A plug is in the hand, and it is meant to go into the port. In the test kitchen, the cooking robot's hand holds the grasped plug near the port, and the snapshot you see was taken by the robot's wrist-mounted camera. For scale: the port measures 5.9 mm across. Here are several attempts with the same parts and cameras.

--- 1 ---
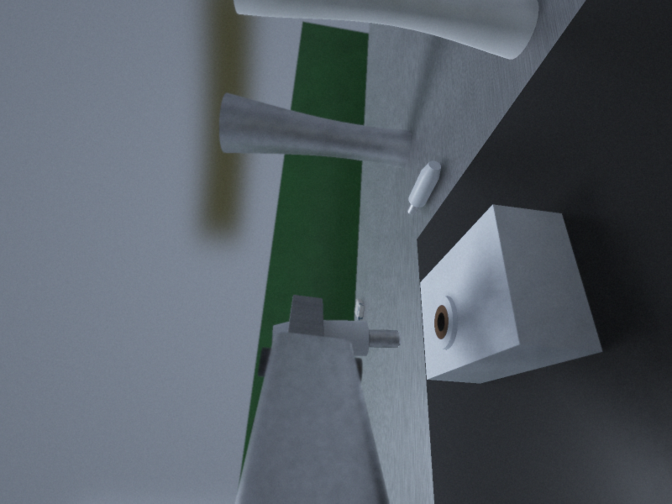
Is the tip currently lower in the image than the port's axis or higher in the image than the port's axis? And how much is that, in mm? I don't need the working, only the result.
Lower, 6.4 mm
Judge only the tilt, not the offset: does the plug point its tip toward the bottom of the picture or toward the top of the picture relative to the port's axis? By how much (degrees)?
Up, 4°
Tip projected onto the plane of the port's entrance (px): [435, 341]
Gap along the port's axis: 12.1 mm

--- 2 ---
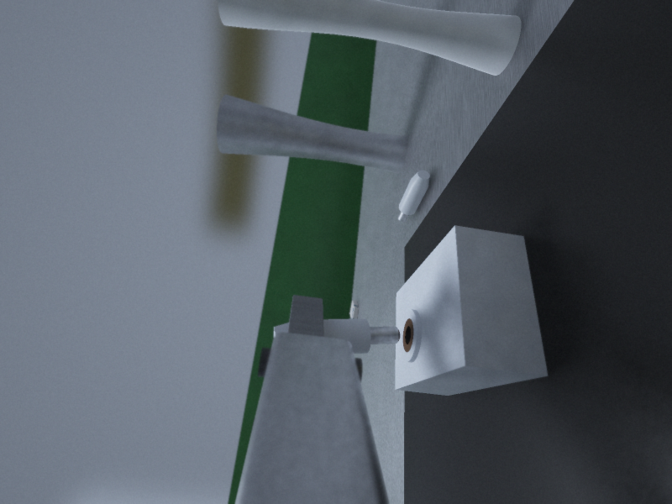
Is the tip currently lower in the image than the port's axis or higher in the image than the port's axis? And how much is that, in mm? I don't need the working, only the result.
Lower, 0.3 mm
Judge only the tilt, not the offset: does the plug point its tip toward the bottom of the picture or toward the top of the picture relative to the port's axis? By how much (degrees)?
Up, 8°
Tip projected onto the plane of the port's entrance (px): [406, 335]
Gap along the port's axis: 2.8 mm

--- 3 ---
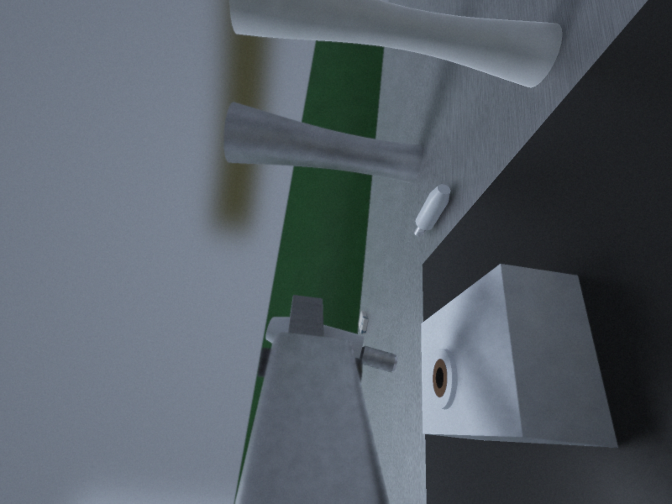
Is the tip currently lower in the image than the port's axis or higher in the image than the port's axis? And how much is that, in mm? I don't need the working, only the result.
Higher, 2.3 mm
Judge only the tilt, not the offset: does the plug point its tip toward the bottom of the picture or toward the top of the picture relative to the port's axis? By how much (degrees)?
Down, 9°
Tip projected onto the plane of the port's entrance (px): [436, 369]
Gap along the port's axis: 12.5 mm

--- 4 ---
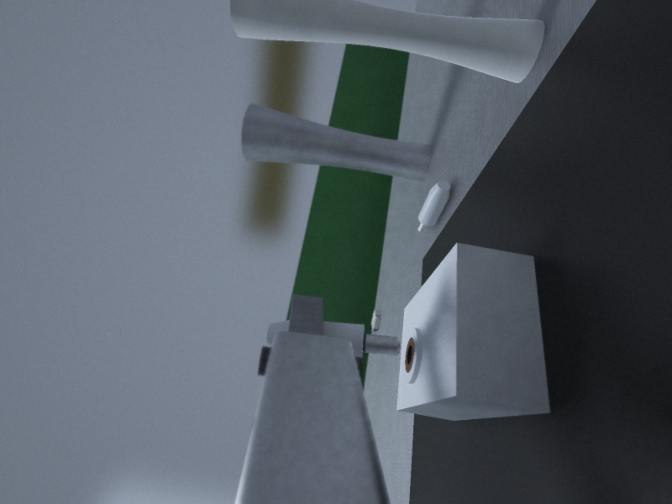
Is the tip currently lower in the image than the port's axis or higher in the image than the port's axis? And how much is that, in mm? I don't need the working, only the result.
Higher, 1.9 mm
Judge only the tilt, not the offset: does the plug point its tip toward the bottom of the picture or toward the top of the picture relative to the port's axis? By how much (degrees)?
Up, 5°
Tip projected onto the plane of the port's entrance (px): [413, 348]
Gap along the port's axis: 4.1 mm

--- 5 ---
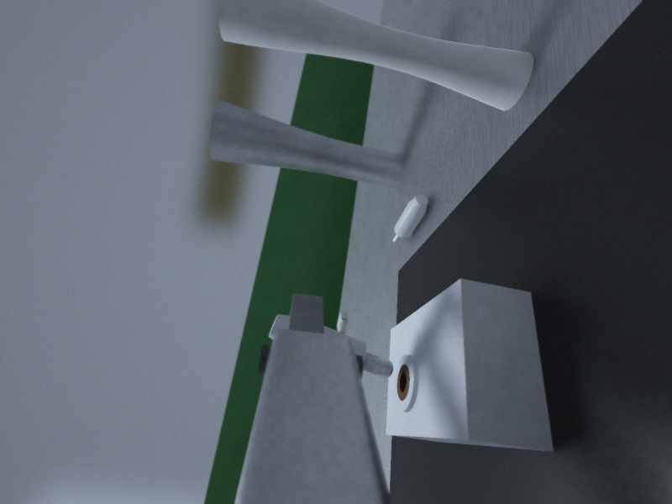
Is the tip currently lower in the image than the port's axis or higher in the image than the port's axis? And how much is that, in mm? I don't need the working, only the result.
Higher, 2.8 mm
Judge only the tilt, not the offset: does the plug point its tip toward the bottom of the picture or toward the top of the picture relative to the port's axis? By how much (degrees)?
Down, 11°
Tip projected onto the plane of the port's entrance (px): [400, 372]
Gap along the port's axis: 3.4 mm

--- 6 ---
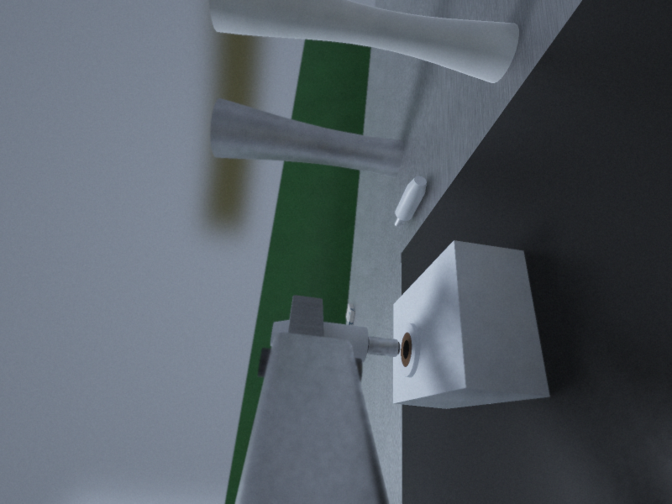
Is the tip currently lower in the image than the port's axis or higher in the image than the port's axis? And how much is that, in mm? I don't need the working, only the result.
0.0 mm
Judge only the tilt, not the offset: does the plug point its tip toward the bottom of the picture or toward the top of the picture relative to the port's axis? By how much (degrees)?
0°
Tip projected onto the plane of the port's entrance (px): [406, 349]
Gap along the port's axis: 2.5 mm

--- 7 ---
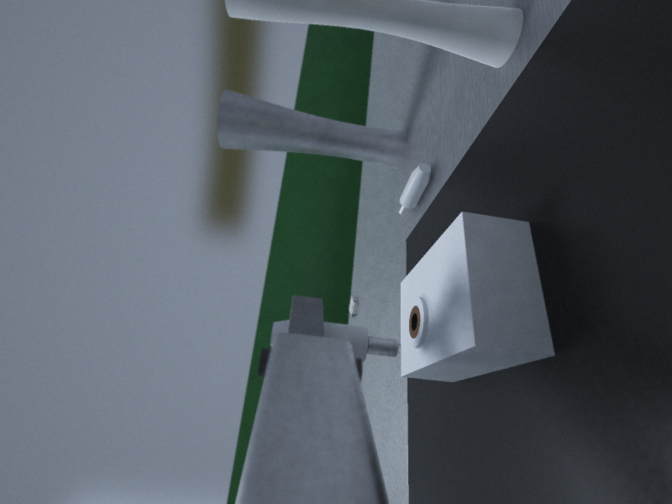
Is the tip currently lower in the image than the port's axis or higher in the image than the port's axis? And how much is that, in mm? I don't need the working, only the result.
Lower, 8.9 mm
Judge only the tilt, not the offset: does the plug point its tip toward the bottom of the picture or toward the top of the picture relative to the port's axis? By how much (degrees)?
0°
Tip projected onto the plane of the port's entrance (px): [414, 350]
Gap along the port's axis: 5.3 mm

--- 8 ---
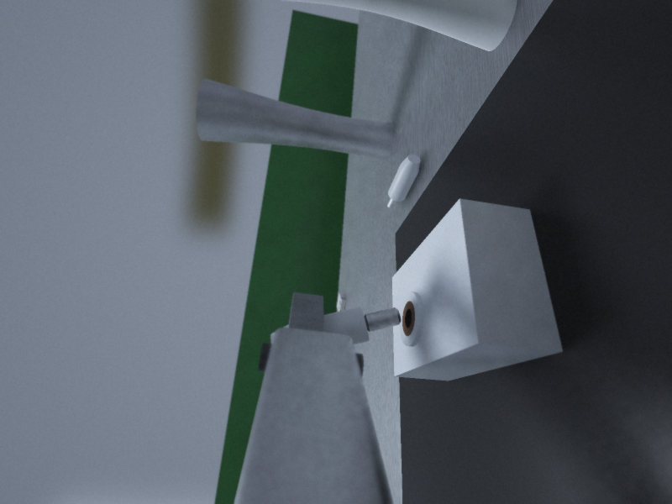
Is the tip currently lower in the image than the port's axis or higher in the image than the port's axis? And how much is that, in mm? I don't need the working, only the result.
Higher, 0.6 mm
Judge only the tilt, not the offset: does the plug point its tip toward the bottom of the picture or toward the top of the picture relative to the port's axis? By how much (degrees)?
Up, 19°
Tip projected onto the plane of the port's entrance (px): [407, 316]
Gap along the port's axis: 2.6 mm
